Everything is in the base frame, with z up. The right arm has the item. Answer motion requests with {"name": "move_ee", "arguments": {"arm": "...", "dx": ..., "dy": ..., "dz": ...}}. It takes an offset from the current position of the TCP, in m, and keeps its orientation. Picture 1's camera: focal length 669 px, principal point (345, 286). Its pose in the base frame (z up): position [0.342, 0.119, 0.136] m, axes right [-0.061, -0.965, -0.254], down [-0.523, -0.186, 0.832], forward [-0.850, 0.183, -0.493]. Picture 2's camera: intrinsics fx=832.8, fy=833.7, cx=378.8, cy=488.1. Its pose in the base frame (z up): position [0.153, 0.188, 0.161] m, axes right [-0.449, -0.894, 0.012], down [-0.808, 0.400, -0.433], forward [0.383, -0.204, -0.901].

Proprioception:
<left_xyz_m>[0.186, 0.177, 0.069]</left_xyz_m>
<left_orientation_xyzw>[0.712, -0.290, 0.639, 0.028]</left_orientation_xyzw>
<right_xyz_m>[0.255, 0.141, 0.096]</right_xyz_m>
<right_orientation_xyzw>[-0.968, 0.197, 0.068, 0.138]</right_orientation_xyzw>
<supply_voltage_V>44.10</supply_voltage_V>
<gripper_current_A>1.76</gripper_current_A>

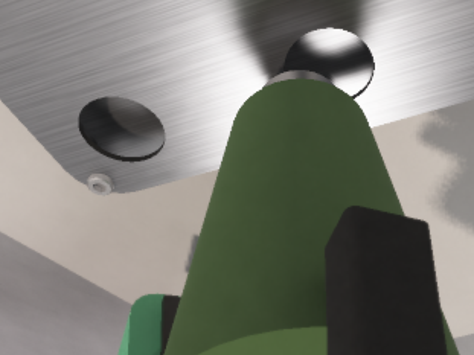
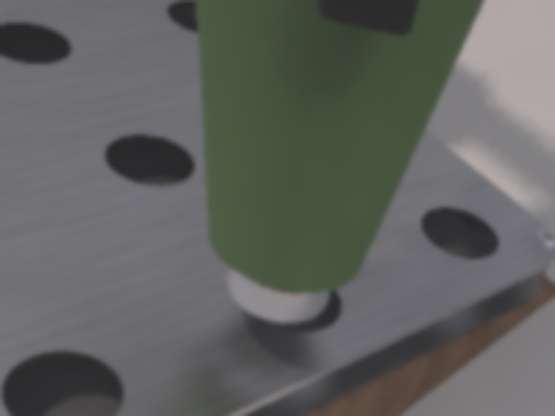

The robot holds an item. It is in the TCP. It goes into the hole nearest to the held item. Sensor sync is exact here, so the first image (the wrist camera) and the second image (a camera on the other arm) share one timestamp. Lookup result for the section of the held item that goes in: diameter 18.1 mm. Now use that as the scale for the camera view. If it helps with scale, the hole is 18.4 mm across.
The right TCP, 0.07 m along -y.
{"name": "move_ee", "arguments": {"arm": "right", "dx": 0.000, "dy": -0.070, "dz": 0.000}}
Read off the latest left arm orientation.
[0.712, -0.290, 0.639, 0.028]
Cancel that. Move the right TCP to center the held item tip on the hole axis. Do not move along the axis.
{"name": "move_ee", "arguments": {"arm": "right", "dx": 0.004, "dy": -0.006, "dz": -0.002}}
